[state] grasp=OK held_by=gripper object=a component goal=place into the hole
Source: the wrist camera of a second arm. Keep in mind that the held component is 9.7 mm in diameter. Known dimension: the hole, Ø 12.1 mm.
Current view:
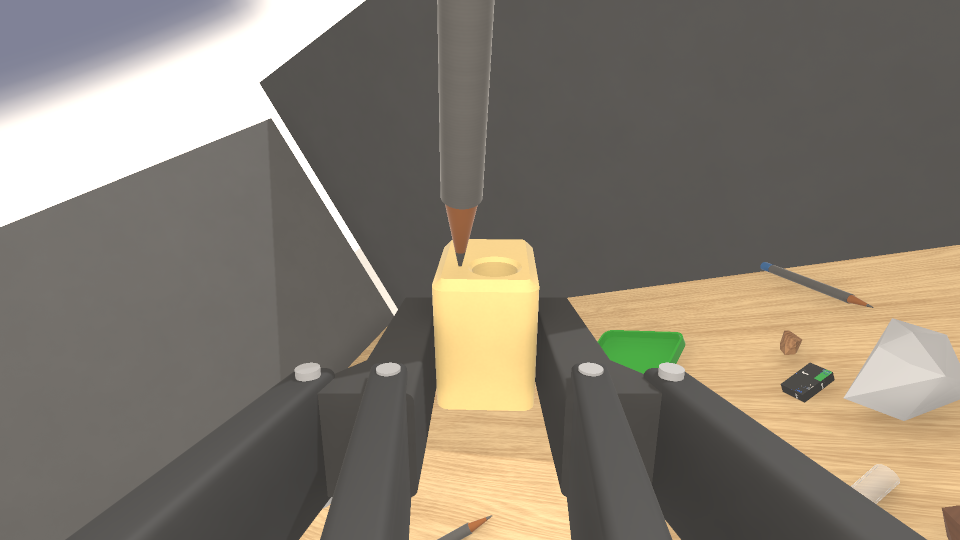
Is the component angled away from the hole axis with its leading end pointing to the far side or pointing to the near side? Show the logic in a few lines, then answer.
If it were straight, the component would be seen about 68° from end-on
It's seen about 45° from end-on
Its rear end leans 68 - 45 = 23° to the near side, so its leading end points to the far side
So: far side
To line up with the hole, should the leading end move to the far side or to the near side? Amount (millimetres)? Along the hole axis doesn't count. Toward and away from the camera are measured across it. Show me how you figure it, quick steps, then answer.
Leading end at (460, 265), hole at (494, 266)
Gap along the axis ≈ 0.3 mm
Pushed straight in, it lands at (460, 266)
Its miss has a component of 0.1 px to the near side
Scale that way ≈ 1.42 px/mm
Offset = 0.1 / 1.42 = 0.1 mm
So: far side, 0.1 mm
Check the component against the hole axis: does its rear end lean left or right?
right
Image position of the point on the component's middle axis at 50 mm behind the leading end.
(464, 78)
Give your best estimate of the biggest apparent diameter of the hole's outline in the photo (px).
46 px
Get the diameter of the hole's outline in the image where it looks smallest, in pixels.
17 px
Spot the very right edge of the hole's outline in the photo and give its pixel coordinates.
(517, 266)
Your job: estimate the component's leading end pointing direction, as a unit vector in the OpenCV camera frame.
[-0.04, 0.70, 0.71]
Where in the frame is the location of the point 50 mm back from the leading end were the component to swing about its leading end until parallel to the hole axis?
(455, 58)
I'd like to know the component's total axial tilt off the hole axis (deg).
23°
